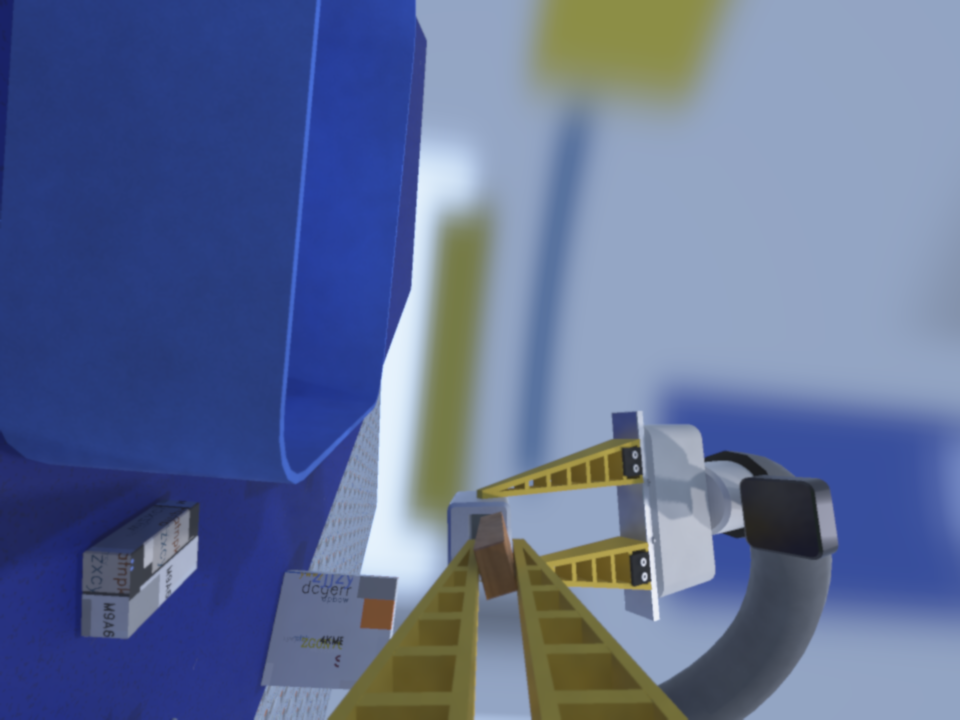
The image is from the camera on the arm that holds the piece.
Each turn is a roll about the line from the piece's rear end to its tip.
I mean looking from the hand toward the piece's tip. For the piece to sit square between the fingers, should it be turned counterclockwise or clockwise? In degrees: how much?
clockwise, 14.9°
